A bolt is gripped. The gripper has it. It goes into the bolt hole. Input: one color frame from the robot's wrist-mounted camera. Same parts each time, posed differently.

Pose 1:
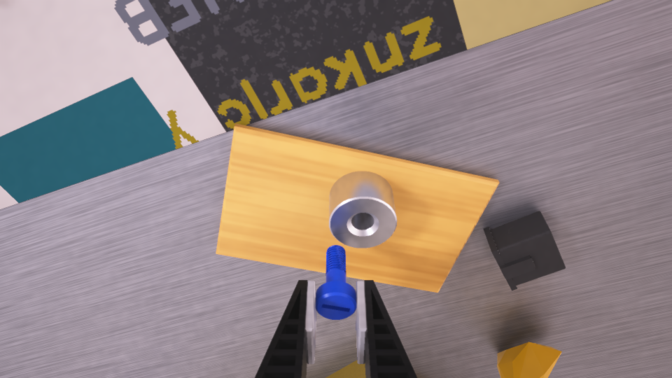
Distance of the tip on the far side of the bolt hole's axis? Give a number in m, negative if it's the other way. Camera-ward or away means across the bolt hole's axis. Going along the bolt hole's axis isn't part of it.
0.0105
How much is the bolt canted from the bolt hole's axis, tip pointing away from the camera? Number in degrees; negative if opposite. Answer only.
0.0

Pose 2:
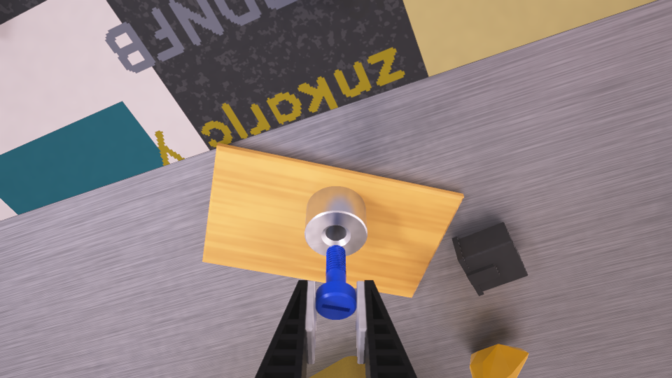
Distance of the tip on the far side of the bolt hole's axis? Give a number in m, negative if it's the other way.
0.0001
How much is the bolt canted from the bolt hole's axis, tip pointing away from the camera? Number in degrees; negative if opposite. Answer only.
0.0

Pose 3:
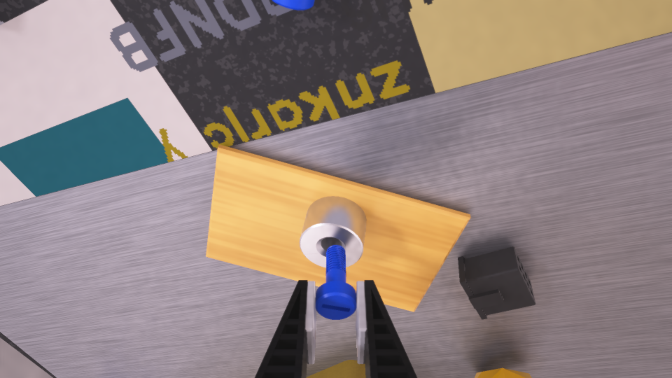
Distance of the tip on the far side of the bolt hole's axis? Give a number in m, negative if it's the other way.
-0.0009
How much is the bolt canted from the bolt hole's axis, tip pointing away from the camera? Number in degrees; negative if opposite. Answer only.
3.5

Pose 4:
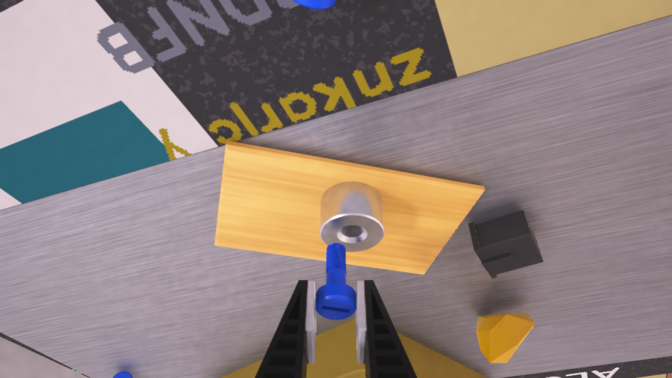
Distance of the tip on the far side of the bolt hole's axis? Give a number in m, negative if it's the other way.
0.0008
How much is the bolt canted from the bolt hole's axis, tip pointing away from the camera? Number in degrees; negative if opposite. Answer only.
7.2

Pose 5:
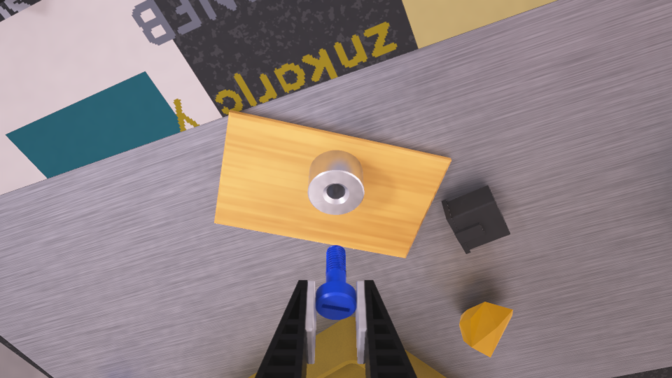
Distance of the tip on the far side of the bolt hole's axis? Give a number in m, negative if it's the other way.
0.0000
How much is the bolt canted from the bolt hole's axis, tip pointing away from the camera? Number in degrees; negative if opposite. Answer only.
0.0

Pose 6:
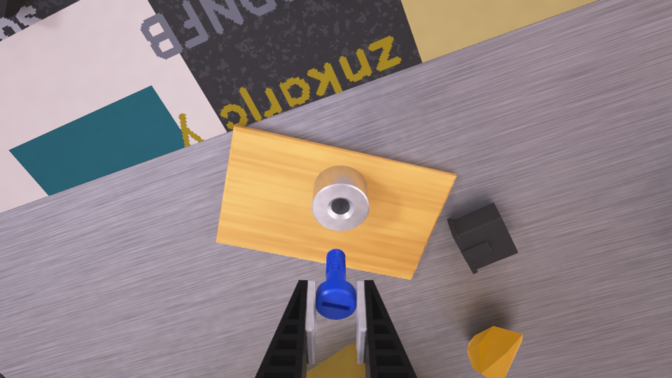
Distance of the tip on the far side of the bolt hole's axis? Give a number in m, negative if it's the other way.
0.0014
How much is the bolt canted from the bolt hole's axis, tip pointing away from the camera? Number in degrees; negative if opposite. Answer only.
1.4

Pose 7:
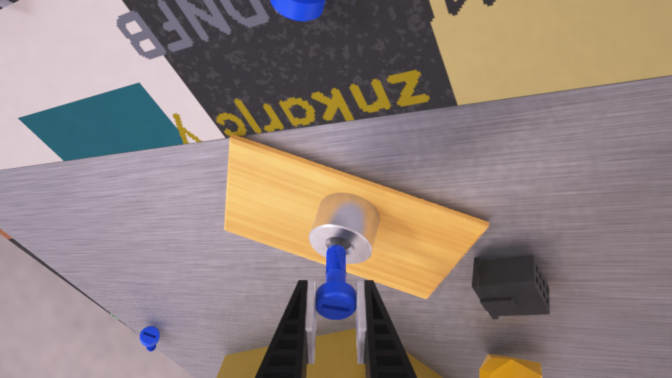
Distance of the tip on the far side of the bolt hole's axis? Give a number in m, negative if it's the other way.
0.0012
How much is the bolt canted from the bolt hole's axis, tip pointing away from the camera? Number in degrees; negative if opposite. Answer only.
15.3

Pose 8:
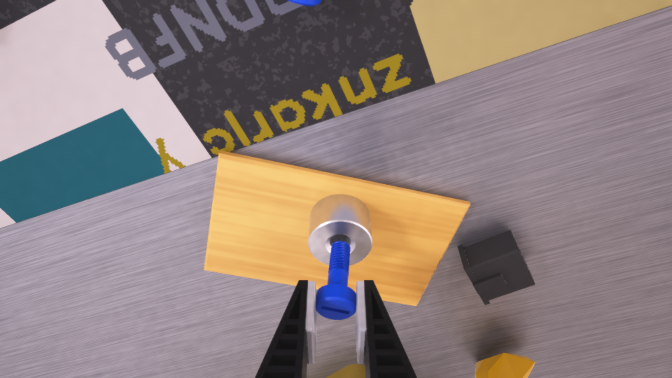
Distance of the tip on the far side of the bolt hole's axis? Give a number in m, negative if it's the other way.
-0.0026
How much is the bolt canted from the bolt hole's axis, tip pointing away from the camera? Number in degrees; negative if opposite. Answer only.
-8.0
